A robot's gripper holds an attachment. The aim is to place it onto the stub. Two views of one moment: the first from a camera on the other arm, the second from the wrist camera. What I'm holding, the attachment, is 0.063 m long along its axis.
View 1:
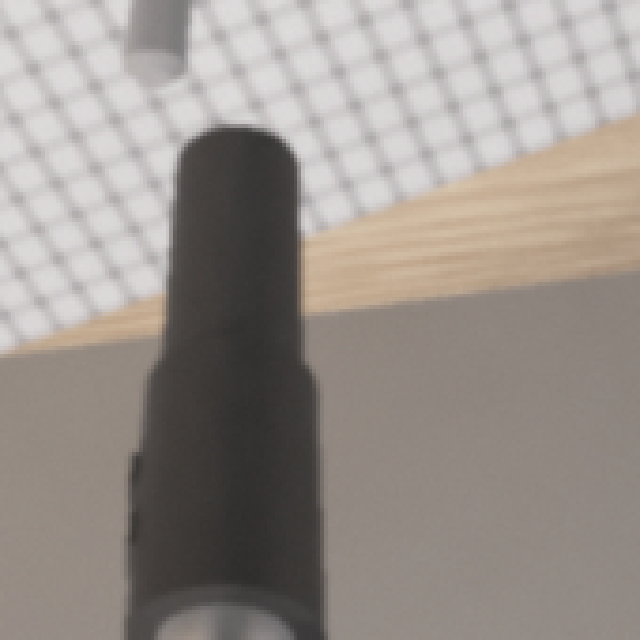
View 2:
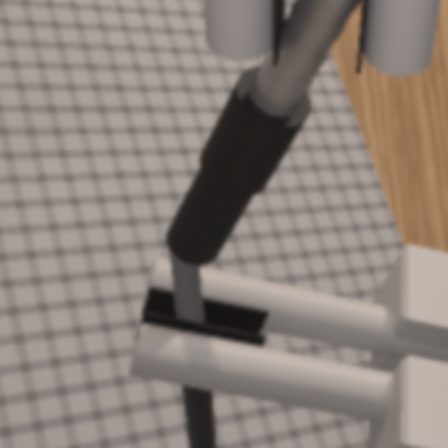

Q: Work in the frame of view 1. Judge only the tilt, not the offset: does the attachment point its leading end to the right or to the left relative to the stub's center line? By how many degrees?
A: left, 1°

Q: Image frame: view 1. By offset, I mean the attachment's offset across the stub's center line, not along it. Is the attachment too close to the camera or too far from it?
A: Too close

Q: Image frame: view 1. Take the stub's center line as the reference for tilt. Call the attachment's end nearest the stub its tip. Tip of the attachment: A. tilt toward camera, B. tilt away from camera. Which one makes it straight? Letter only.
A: A

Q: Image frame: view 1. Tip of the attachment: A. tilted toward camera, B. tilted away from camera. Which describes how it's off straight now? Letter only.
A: B

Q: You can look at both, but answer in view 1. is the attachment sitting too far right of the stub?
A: yes

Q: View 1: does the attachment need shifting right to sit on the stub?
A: no
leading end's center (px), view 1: (237, 168)
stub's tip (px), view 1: (153, 78)
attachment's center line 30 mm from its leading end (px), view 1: (228, 507)
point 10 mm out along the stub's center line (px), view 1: (142, 190)
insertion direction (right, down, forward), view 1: [0.05, -0.86, 0.50]
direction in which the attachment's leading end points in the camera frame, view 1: [0.00, -0.63, 0.77]
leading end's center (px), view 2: (193, 242)
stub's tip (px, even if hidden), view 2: (183, 241)
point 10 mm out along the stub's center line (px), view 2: (179, 205)
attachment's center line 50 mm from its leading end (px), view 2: (303, 43)
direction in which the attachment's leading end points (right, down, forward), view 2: [-0.43, 0.59, 0.68]
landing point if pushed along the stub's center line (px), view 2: (195, 275)
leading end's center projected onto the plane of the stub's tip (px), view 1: (244, 64)
